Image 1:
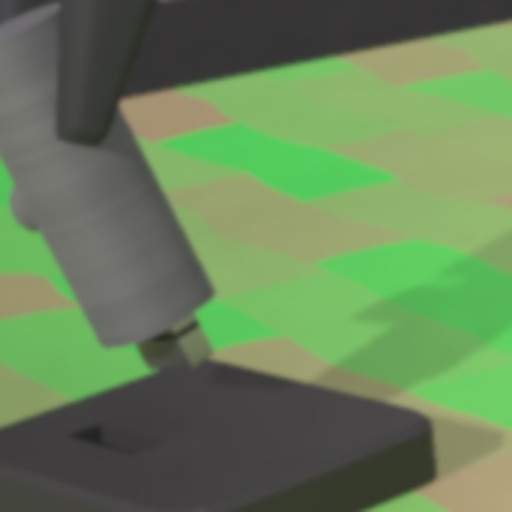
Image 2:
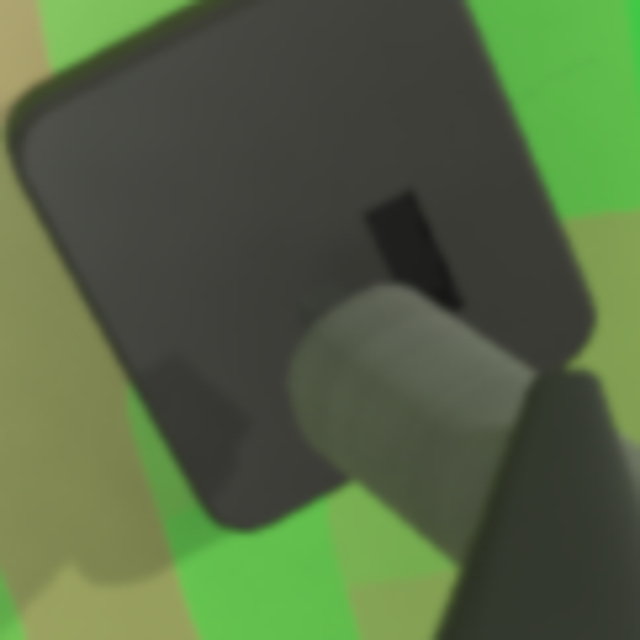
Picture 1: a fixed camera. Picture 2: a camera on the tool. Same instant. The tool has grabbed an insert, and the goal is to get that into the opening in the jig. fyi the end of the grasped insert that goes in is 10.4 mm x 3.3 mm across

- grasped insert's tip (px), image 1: [181, 361]
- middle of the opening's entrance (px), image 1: [116, 439]
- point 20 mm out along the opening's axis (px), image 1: [93, 265]
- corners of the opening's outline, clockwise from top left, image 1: [66, 435], [100, 423], [167, 442], [133, 455]
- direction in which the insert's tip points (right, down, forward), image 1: [0.40, 0.86, 0.31]
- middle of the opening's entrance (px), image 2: [414, 261]
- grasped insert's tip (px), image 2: [325, 340]
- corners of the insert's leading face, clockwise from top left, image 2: [294, 301], [327, 281], [354, 378], [323, 397]
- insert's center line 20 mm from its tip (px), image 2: [477, 455]
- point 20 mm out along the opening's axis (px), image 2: [493, 343]
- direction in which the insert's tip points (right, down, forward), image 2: [-0.60, -0.43, 0.68]
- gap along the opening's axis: 6.1 mm
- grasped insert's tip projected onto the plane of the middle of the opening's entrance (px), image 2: [307, 315]
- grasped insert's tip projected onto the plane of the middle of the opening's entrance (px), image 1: [188, 413]
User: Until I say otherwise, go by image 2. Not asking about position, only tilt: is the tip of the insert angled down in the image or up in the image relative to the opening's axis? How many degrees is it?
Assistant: up, 7.7°
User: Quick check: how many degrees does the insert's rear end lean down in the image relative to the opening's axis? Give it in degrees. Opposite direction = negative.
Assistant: +7.7
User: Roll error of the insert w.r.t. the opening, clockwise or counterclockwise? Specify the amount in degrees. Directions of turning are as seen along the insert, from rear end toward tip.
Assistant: clockwise, 6.4°
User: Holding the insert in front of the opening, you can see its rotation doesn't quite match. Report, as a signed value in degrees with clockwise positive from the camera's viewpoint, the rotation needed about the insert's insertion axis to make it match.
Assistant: -6.4 degrees
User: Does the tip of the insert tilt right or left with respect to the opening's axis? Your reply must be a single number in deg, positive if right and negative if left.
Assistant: -18.6
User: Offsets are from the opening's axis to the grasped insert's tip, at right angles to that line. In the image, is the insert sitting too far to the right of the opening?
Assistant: No
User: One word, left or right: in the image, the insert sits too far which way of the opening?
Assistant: left
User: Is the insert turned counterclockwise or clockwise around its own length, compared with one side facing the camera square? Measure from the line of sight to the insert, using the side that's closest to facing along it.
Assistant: clockwise
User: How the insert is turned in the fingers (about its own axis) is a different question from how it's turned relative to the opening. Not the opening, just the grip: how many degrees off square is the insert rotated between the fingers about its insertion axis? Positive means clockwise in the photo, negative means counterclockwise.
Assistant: -4.2°
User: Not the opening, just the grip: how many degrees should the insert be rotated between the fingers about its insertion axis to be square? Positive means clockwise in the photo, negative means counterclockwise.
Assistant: 4.2°
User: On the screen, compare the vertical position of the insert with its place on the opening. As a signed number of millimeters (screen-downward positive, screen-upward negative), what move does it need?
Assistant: -3.7 mm
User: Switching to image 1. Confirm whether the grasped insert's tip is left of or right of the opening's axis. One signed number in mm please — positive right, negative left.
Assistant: +8.1
